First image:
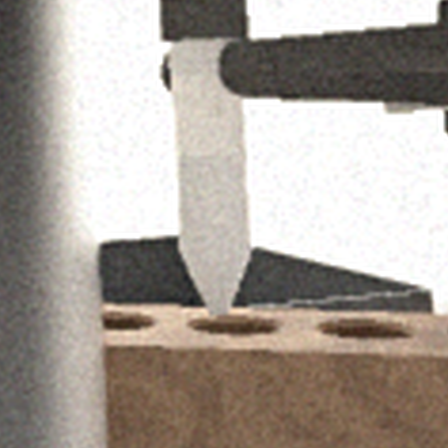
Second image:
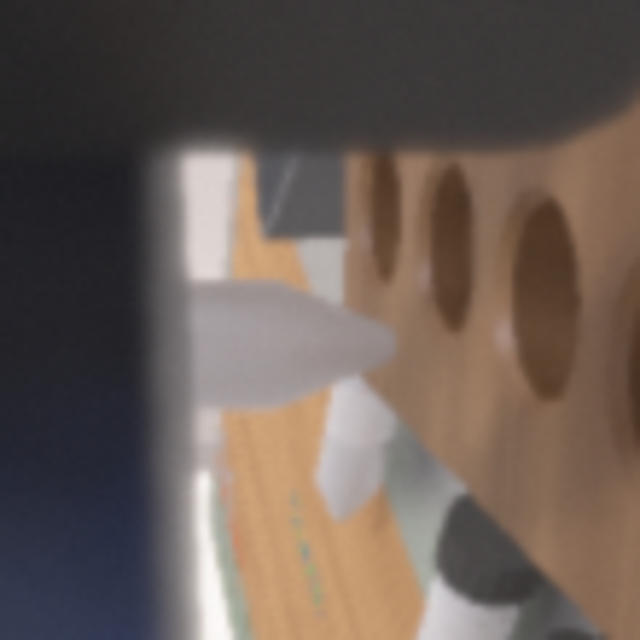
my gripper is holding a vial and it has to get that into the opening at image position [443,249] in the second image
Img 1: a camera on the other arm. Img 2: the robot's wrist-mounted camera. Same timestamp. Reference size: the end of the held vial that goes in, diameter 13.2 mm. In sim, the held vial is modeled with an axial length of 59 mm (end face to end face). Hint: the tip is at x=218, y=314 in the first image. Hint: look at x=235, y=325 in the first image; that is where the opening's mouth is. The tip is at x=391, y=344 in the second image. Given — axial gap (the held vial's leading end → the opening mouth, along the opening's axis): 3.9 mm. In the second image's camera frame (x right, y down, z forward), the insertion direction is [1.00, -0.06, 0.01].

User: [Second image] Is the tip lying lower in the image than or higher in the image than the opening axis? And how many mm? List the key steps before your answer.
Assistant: Tip at x=391, y=344, opening at x=443, y=249
Gap along the axis ≈ 3.9 mm
Pushed straight in, it lands at x=430, y=342
Its miss has a component of 91.9 px down in the image
Scale that way ≈ 10.33 px/mm
Offset = 91.9 / 10.33 = 8.9 mm
Answer: lower, 8.9 mm
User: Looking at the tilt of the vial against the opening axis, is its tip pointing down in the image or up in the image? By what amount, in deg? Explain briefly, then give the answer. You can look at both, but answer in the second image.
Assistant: Tip at x=391, y=344
10 mm back along its center line: x=291, y=344
If it were straight, that would be at x=291, y=350
The difference has a component of 5.8 px up in the image
At about 10.07 px/mm, that's 5.8 / 10.07 = 0.6 mm
Its tail end leans asin(0.6 / 10) = 3° that way, so its tip points down in the image
Answer: down, 3°
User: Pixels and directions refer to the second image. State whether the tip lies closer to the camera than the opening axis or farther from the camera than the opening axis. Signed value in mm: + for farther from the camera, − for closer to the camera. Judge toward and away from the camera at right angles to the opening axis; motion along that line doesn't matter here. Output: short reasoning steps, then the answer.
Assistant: The second image: tip at x=391, y=344, opening at x=443, y=249
The first image: tip at x=218, y=314, opening at x=235, y=325
Let g be the gap along the axis, d the offset away from the second image's camera, and s the offset downward in the second image
s ≈ 8.9 mm
In the second image it looks 5.0 mm out along the axis: 0.95 g + 0.3 d - 0.01 s = 5.0
In the first image it looks -3.0 mm across the axis (right is positive): -0.98 d + 0.18 s = -3.0
Solving: g = 3.9 mm, d = 4.7 mm
Answer: +4.7
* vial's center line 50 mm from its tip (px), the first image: x=204, y=39
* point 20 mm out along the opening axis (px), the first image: x=233, y=218
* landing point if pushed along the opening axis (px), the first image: x=219, y=335
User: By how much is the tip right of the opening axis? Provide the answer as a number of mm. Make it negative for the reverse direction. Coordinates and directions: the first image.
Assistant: -3.0
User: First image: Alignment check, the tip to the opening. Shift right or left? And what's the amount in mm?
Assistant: right, 3.0 mm
